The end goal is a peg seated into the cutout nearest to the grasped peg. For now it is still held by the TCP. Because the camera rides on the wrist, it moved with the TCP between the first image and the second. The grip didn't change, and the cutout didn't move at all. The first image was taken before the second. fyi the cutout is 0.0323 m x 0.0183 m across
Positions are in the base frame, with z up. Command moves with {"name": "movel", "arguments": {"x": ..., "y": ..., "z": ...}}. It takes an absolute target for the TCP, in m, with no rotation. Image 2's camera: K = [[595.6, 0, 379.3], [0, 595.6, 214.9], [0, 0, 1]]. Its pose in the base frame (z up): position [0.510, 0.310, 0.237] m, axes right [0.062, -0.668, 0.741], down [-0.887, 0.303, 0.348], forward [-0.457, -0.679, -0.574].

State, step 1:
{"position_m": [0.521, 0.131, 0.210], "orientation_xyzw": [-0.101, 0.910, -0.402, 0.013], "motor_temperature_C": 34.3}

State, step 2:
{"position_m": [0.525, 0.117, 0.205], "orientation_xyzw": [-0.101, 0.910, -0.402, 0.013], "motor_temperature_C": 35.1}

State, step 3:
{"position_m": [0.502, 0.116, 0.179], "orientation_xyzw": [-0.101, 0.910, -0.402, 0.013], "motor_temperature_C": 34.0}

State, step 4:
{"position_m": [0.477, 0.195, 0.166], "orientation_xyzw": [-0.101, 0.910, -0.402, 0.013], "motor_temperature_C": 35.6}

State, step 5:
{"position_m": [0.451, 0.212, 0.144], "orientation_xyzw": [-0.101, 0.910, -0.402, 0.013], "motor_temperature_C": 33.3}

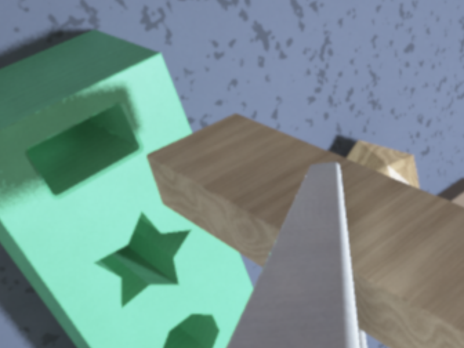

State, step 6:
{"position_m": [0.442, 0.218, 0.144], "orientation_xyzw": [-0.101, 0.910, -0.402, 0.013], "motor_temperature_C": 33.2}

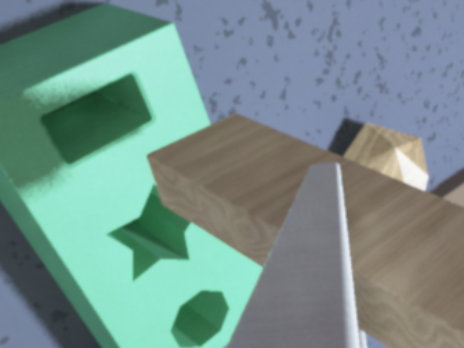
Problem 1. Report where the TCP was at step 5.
[0.451, 0.212, 0.144]
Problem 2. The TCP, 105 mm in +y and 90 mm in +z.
{"name": "movel", "arguments": {"x": 0.442, "y": 0.323, "z": 0.234}}
